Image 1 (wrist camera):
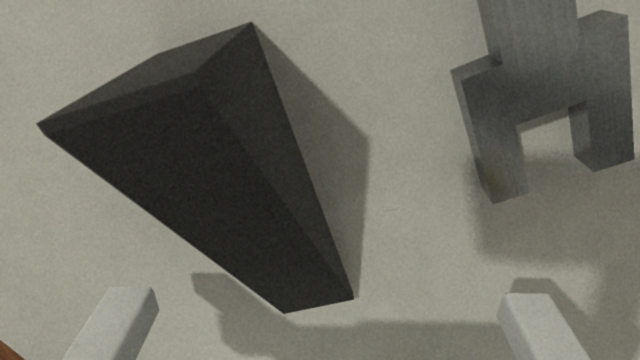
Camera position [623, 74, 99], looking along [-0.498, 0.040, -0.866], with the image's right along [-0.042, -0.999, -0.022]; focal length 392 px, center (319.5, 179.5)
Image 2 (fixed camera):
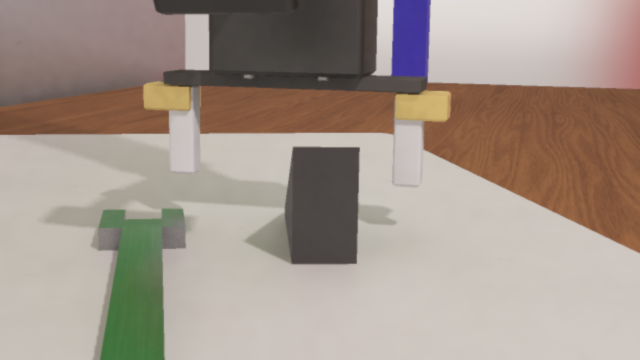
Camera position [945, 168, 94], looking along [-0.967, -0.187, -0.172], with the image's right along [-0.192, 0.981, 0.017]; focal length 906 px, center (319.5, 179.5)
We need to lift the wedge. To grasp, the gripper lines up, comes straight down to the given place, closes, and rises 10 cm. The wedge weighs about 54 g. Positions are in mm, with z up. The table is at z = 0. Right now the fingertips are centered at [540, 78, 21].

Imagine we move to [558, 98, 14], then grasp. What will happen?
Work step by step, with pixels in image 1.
Open fingertips: [80, 231] and [421, 235]
Their height above the table: 14 mm
Way in: clear.
The fingers overlap it by 13 mm from their tips.
Width at the pads: 27 mm
Once gripped, the pads press on it about 10° from head-on.
Weight: about 54 g
Center of mass: [243, 182], 18 mm horizontally from the middle of where it's gripped
The pads can hold that.
Answer: It's held firmly, and lifts cleanly.
